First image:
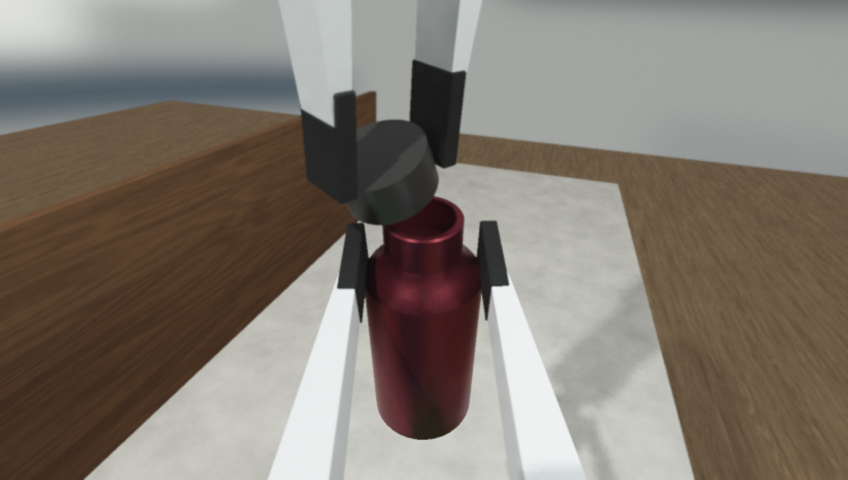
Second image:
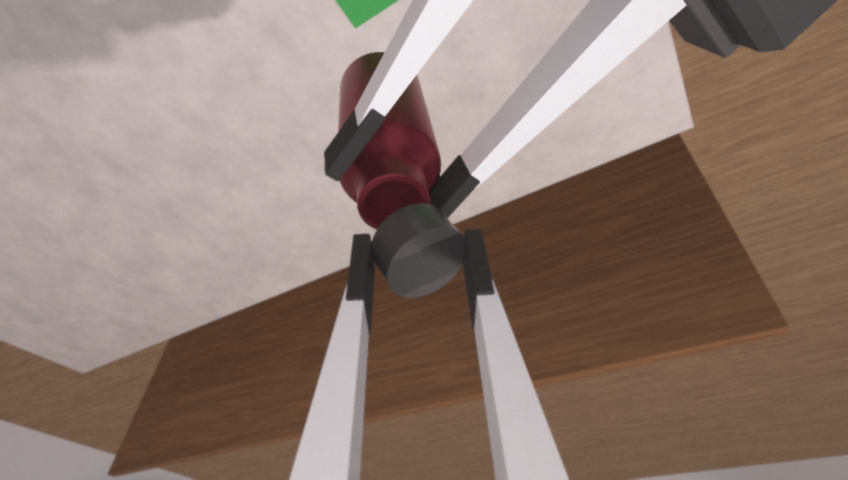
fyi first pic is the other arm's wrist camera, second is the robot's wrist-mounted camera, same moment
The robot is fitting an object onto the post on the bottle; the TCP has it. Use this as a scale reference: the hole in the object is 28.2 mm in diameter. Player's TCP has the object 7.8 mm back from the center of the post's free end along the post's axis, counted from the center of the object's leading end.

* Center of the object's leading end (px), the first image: (392, 188)
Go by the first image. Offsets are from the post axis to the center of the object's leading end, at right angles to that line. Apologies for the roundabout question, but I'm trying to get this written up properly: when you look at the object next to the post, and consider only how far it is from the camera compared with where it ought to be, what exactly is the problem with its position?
It's too far from the camera
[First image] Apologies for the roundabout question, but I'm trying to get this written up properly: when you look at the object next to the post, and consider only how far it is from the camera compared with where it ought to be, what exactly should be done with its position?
Move it closer to the camera
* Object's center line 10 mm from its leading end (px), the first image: (382, 165)
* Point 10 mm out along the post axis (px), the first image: (423, 189)
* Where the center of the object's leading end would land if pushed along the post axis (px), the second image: (407, 225)
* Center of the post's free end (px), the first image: (423, 216)
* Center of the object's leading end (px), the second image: (409, 238)
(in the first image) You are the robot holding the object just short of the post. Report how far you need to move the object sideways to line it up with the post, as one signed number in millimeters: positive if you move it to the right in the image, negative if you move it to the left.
+9.7 mm
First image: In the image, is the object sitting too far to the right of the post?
No
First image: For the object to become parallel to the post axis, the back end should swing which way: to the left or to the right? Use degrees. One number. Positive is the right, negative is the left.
16
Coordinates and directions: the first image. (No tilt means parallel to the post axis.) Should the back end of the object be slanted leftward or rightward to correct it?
It should be slanted rightward.
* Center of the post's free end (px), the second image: (393, 205)
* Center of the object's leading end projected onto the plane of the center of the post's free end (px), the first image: (393, 208)
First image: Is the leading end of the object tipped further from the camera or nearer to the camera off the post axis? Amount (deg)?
13° further
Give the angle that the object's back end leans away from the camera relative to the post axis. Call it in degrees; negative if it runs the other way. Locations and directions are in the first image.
-13
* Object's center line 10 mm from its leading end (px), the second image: (421, 255)
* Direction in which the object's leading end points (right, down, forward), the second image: [-0.46, -0.58, 0.67]
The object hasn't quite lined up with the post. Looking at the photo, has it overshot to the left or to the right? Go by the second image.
It has overshot to the right.
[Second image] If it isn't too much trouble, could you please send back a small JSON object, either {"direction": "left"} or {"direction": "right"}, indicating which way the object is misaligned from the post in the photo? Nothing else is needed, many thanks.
{"direction": "right"}
